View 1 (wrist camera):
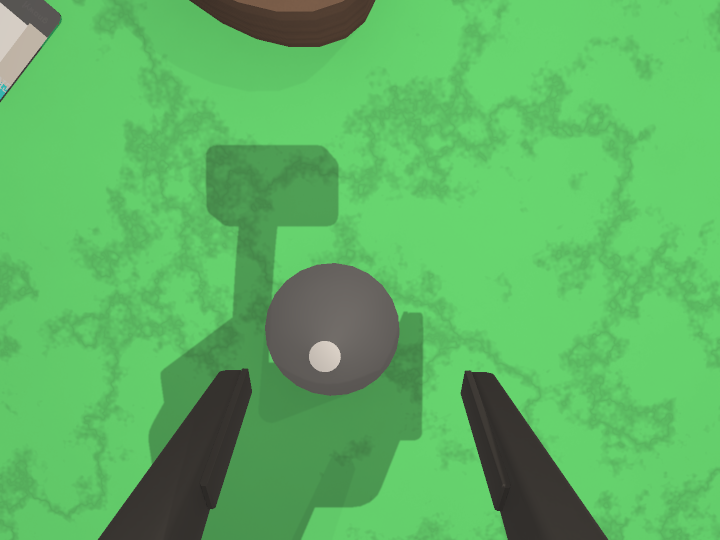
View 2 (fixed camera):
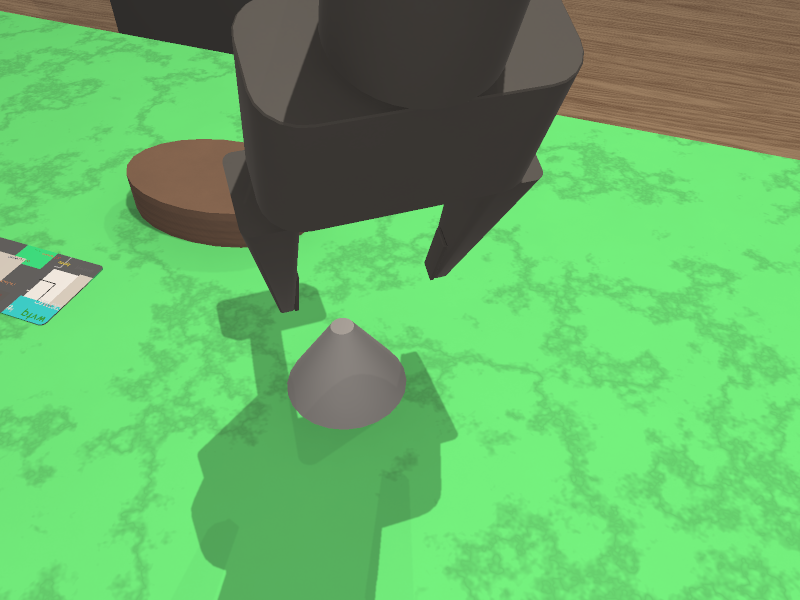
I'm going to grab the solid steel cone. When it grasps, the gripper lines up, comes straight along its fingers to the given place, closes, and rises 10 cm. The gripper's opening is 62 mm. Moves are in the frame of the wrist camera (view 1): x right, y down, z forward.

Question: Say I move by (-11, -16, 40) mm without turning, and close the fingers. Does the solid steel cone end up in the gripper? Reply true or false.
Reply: false

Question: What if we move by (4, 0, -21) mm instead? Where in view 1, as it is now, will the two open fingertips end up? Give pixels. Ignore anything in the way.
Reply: (242, 403) and (500, 405)

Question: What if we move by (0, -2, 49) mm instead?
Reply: (283, 342) and (431, 344)

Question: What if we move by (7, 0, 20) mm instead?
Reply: (288, 363) and (467, 364)

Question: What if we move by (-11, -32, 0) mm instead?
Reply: (213, 268) and (424, 270)

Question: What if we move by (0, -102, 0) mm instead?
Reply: (250, 31) and (462, 34)

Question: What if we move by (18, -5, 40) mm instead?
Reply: (325, 338) and (481, 339)
